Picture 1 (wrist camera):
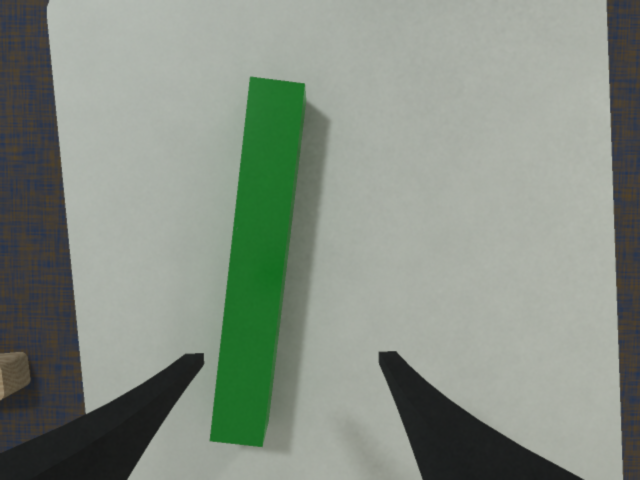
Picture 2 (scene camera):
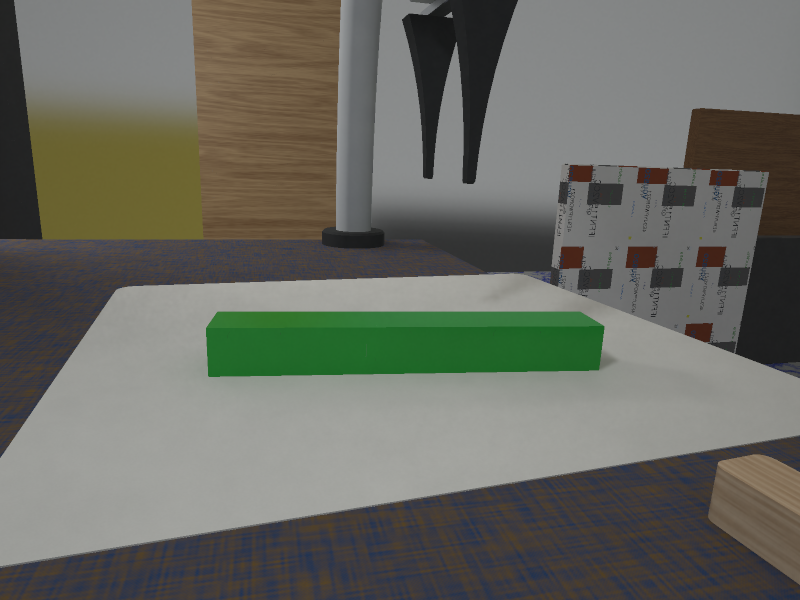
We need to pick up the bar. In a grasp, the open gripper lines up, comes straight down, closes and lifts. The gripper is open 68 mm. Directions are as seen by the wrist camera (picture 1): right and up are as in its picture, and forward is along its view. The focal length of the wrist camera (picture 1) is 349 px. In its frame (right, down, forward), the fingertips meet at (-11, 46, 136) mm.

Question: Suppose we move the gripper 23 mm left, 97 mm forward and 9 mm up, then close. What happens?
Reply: It's held firmly, and lifts cleanly.

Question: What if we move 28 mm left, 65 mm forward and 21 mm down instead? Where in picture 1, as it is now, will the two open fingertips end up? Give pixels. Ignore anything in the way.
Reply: (193, 355) and (311, 354)

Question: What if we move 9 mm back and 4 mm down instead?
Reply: (195, 379) and (382, 377)

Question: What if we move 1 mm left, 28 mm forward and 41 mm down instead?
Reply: (222, 426) and (367, 425)

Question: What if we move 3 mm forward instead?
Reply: (206, 355) and (377, 354)
